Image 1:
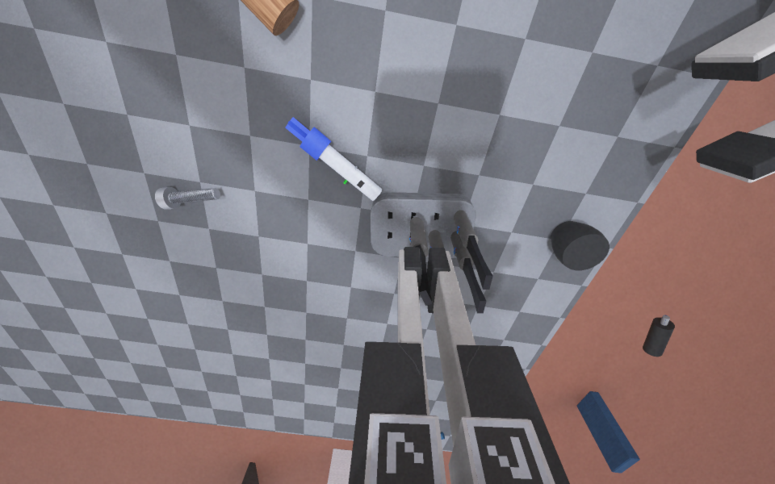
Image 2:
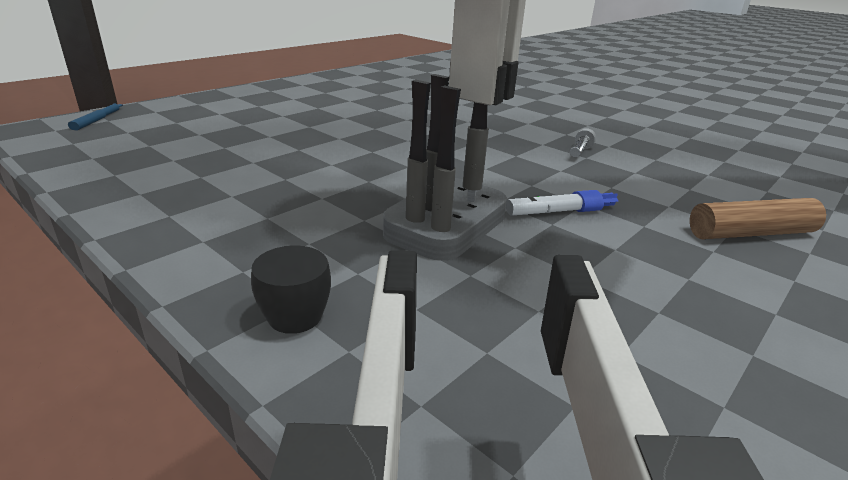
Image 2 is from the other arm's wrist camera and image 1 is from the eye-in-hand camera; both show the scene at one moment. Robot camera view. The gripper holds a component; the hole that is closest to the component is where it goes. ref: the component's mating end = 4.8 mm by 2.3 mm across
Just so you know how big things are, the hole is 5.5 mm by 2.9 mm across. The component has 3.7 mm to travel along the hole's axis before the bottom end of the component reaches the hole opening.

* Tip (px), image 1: x=416, y=218
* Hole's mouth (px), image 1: x=413, y=215
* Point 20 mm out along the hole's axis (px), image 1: x=415, y=229
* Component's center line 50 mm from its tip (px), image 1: x=421, y=260
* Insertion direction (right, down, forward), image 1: [0.03, -0.52, 0.85]
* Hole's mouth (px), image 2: x=471, y=205
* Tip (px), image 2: x=470, y=200
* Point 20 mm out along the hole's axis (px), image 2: x=475, y=172
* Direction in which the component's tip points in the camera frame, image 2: [-0.04, 0.86, 0.51]
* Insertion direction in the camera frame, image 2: [-0.04, 0.86, 0.51]
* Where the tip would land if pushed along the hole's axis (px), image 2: x=470, y=206
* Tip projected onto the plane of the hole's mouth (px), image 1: x=415, y=216
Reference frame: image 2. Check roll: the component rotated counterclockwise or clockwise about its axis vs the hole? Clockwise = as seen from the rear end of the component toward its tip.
Counterclockwise
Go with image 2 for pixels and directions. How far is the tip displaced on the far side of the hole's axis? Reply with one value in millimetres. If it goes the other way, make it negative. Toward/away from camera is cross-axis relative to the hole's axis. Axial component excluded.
-1.3
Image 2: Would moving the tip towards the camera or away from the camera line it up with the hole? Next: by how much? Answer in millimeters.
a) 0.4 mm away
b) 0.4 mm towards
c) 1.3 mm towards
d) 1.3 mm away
d
